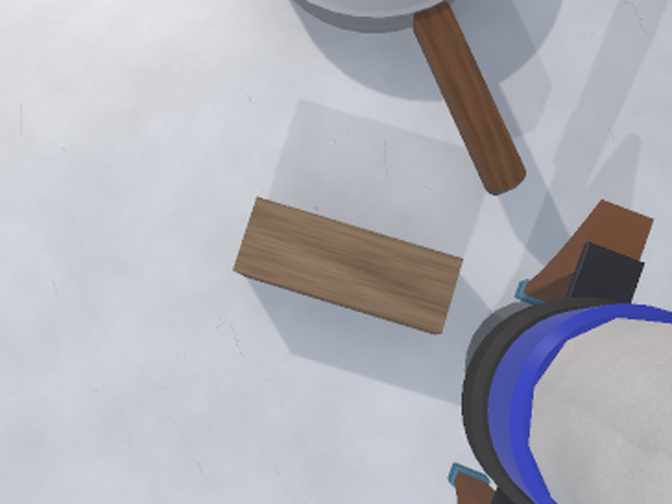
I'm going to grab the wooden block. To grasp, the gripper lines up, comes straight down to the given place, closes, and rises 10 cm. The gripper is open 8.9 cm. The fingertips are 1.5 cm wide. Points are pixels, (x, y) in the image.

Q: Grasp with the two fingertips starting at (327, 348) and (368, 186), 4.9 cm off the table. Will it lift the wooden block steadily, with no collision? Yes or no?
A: No
